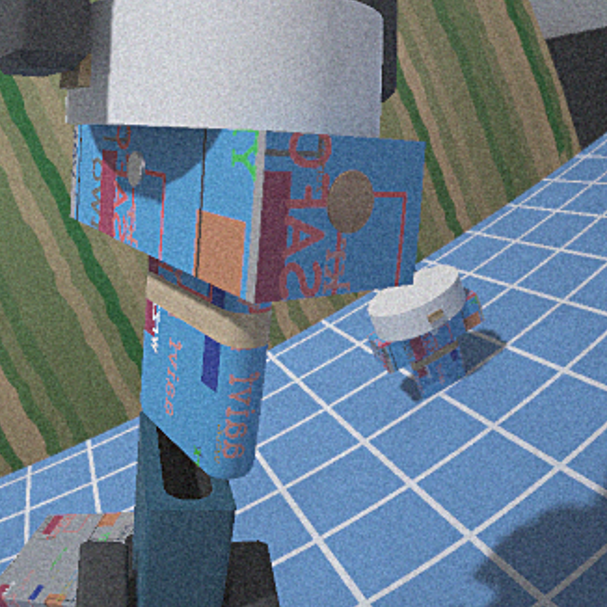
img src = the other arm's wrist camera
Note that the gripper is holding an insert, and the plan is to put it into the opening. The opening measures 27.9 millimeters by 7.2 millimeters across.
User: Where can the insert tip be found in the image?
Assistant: (191, 436)
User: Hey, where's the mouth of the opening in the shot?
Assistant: (181, 453)
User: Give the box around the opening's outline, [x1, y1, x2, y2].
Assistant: [155, 417, 215, 499]
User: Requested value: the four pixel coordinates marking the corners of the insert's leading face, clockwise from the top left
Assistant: (136, 405), (172, 400), (257, 472), (216, 482)
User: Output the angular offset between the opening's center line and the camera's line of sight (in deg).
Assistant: 61.3°
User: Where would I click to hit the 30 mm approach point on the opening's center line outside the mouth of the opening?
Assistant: (195, 274)
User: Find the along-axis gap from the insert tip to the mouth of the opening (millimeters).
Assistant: 7.4 mm
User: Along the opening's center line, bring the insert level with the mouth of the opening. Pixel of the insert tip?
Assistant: (187, 479)
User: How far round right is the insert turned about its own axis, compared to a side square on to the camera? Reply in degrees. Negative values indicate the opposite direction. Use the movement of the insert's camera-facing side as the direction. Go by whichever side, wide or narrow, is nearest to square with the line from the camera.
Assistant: 29.8
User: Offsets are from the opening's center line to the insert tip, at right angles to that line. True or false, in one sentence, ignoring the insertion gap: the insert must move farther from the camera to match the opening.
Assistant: True, it must move farther from the camera.
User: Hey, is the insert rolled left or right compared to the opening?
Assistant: Right
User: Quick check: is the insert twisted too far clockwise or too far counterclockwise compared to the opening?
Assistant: counterclockwise
